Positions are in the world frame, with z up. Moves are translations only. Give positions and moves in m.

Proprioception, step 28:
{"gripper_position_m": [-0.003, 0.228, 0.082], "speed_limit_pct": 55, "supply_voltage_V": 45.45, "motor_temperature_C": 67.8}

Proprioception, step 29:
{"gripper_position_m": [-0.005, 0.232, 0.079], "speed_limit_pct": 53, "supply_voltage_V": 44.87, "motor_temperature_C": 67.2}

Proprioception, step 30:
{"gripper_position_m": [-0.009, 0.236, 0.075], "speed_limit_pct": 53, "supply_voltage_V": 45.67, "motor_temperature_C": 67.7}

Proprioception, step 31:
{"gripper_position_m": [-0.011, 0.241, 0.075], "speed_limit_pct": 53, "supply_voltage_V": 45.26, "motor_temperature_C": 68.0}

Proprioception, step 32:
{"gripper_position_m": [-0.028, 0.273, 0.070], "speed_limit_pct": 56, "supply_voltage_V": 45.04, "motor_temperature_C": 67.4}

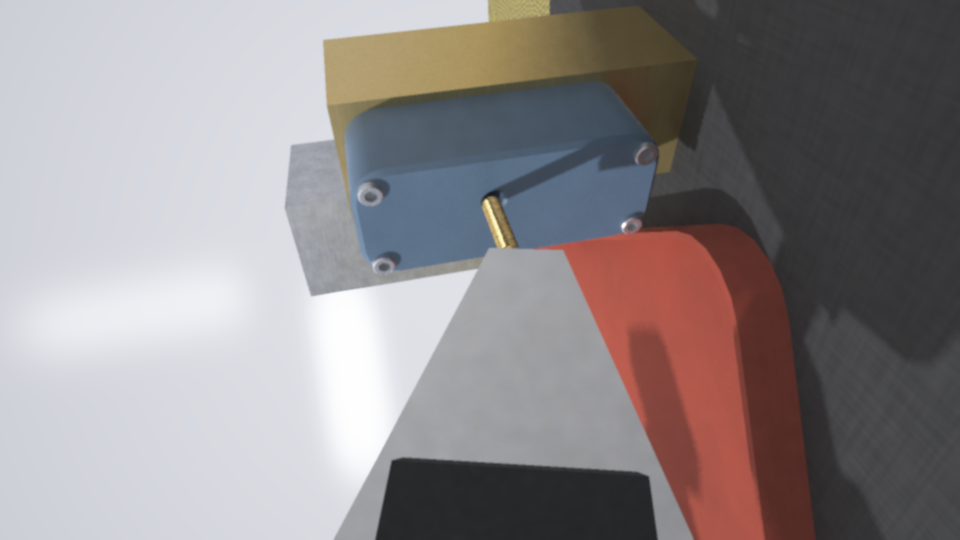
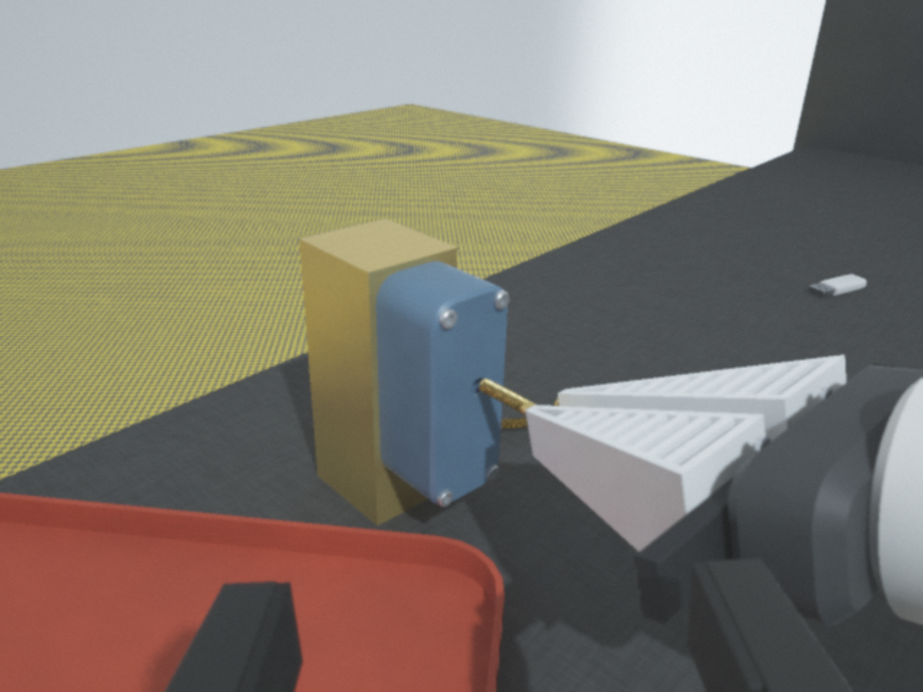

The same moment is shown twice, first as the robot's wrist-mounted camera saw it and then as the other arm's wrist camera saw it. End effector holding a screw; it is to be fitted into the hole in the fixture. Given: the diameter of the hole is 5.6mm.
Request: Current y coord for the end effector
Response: 0.273
